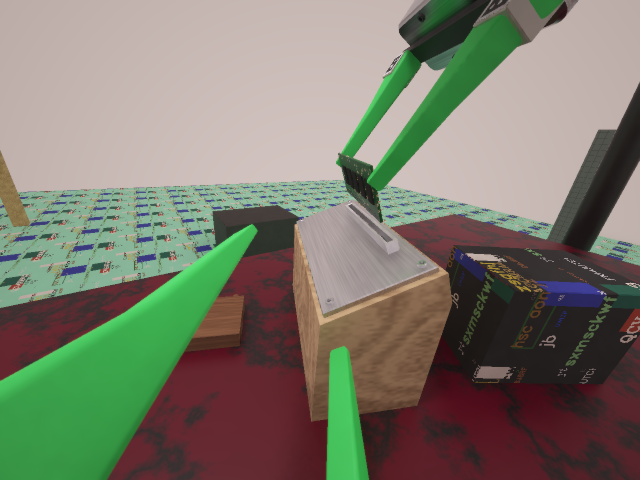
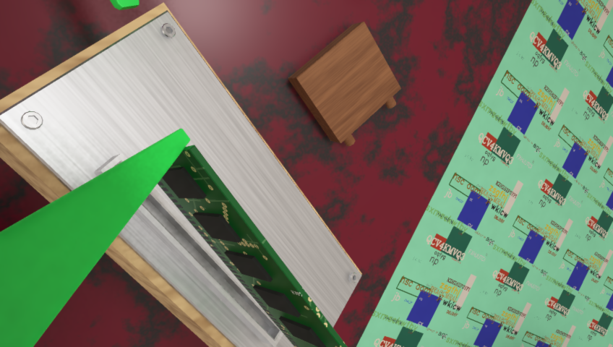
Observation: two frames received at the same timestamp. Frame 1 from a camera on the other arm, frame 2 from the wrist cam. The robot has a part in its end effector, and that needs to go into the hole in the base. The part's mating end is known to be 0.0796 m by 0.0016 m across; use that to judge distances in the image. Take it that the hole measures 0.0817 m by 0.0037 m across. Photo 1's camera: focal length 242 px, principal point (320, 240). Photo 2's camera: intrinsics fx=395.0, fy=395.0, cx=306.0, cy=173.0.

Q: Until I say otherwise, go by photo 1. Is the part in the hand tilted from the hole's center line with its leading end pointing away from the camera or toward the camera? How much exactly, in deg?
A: toward, 1°
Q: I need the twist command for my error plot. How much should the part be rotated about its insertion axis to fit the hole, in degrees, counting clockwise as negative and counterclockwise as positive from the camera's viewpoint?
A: 3°
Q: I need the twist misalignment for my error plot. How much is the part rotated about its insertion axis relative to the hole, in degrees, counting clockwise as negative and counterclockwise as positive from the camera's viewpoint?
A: -3°
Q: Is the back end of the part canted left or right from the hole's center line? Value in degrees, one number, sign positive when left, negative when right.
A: -3
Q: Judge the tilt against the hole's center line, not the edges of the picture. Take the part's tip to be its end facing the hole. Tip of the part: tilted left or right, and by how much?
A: Left by 3°
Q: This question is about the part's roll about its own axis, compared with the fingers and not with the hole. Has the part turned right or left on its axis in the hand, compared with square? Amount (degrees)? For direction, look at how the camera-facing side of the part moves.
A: 0°
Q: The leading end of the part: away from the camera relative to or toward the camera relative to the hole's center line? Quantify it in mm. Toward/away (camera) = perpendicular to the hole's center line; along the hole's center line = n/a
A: toward, 0.6 mm
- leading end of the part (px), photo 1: (361, 203)
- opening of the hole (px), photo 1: (365, 218)
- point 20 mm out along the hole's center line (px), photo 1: (358, 193)
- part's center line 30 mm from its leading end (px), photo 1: (351, 161)
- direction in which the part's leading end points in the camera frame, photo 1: [0.28, 0.86, 0.43]
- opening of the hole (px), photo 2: (207, 261)
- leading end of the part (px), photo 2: (227, 263)
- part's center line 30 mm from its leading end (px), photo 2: (288, 279)
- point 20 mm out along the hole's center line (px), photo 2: (241, 267)
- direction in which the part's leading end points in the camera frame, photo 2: [-0.65, 0.04, 0.76]
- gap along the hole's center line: 12.5 mm
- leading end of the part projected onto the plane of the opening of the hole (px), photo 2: (207, 259)
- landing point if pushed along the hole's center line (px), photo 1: (365, 219)
